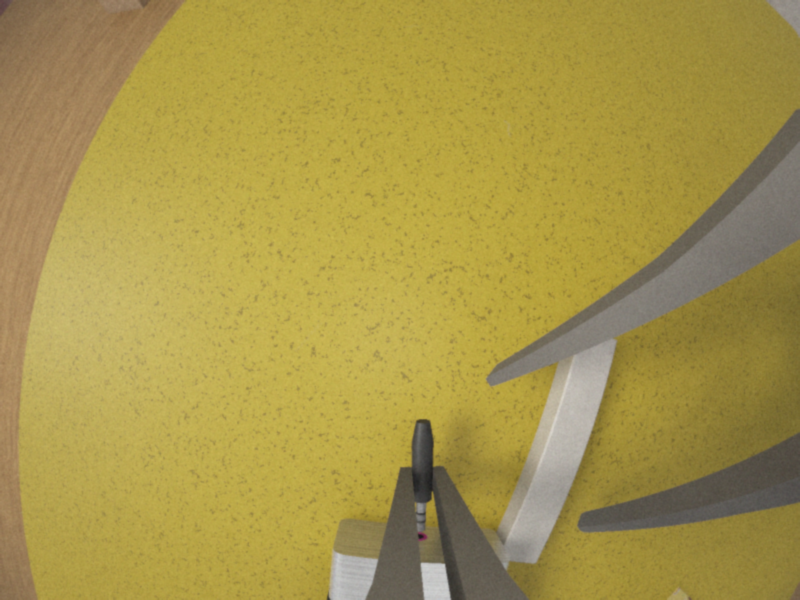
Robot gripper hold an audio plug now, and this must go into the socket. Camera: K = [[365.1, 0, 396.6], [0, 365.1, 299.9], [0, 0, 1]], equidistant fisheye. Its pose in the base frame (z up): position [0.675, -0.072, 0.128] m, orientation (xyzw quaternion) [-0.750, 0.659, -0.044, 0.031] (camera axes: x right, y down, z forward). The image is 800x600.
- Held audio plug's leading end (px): [420, 530]
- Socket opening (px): [418, 536]
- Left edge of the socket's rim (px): [412, 535]
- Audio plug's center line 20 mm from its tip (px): [421, 483]
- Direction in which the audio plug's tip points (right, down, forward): [0.00, 1.00, 0.00]
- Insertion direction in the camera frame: [-0.13, 0.99, -0.11]
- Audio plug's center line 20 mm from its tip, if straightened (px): [428, 480]
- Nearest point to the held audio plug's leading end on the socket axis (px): [419, 529]
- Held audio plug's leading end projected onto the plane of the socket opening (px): [419, 536]
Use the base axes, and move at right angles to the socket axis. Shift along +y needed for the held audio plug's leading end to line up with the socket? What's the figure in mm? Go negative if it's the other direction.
0.3
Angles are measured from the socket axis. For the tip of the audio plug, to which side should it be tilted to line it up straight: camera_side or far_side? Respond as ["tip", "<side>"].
["tip", "camera_side"]
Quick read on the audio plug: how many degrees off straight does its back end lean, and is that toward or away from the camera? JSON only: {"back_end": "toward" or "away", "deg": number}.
{"back_end": "toward", "deg": 7}
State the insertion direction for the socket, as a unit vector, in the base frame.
[-1.00, 0.00, 0.00]
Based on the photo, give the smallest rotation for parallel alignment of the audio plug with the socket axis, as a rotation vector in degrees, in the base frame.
[0, 6, -7]
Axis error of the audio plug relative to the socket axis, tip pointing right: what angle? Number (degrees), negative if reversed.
6
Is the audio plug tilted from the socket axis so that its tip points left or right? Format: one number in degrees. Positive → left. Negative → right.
-6
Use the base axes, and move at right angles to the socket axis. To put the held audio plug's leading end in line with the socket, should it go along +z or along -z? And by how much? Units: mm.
0.4 mm -z
